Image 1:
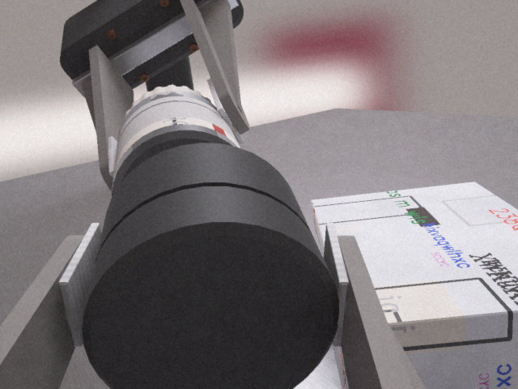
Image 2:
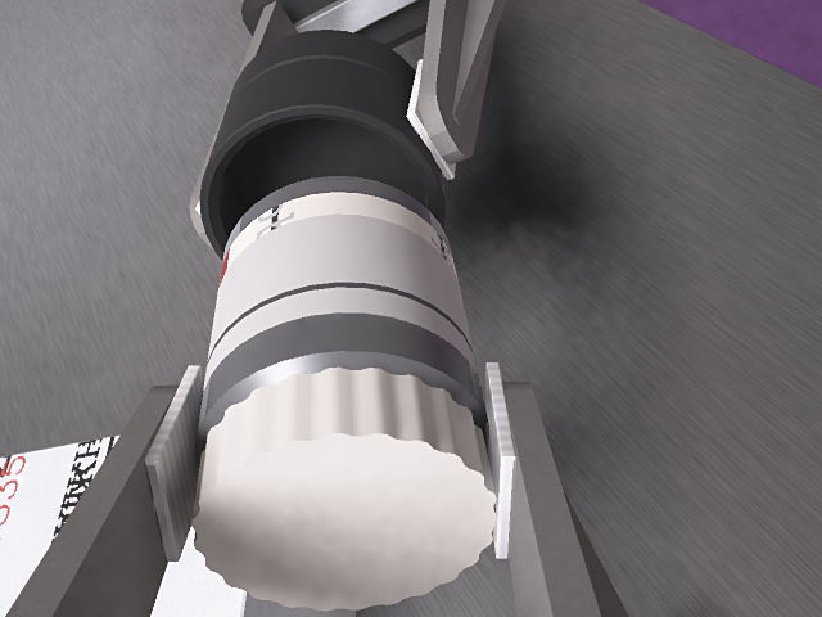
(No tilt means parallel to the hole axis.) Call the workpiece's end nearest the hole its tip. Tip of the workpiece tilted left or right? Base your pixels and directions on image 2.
Left

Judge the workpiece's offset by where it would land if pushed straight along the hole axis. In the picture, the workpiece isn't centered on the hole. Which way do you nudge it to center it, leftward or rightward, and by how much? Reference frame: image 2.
Leftward, 4 mm

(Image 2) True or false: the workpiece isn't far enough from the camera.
True
